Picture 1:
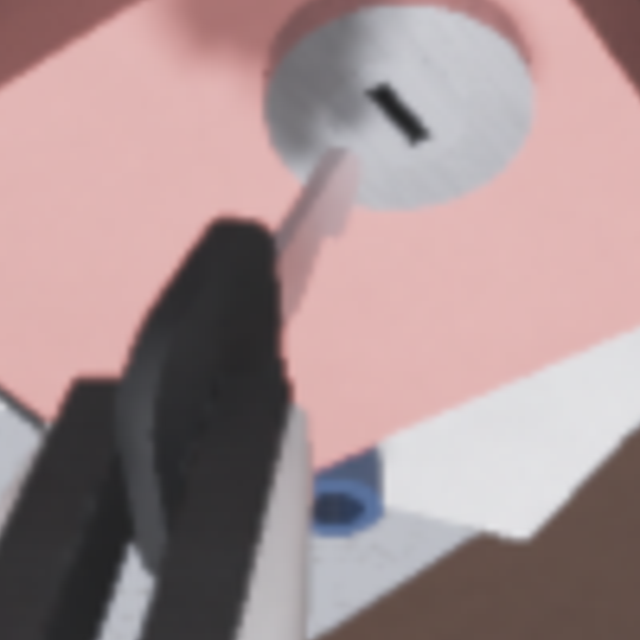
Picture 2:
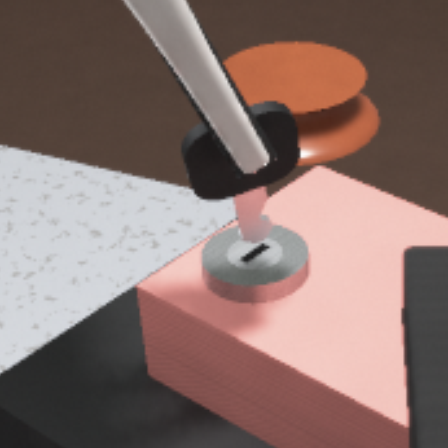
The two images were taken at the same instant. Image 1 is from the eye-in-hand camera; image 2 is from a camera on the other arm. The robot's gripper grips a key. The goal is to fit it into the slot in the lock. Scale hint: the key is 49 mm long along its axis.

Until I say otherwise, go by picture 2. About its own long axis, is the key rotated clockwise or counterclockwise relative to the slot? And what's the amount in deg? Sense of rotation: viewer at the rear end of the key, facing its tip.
clockwise, 31°
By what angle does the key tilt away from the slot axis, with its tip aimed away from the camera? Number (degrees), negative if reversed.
22
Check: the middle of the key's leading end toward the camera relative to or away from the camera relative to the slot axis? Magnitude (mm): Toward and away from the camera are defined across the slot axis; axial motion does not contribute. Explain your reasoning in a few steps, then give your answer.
Picture 2: tip at (258, 238), slot at (254, 253)
Picture 1: tip at (351, 167), slot at (399, 114)
Let g be the gap along the axis, d the offset away from picture 2's camera, and s the offset to the right in picture 2
s ≈ 1.1 mm
In picture 2 it looks 3.5 mm out along the axis: 0.81 g + 0.58 d = 3.5
In picture 1 it looks -5.0 mm across the axis (right is positive): 0.96 d - 0.28 s = -5.0
Solving: g = 7.8 mm, d = -4.9 mm
=> toward, 4.9 mm
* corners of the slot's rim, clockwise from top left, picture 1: (363, 92), (386, 80), (434, 135), (411, 146)
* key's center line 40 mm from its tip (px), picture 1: (188, 434)
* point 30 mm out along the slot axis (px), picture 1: (413, 336)
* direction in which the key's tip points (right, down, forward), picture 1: [0.25, -0.63, 0.74]
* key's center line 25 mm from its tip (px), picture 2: (247, 180)
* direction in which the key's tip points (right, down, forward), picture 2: [0.02, 0.53, 0.85]
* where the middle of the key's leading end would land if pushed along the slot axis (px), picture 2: (260, 264)
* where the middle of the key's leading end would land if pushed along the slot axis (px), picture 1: (349, 115)
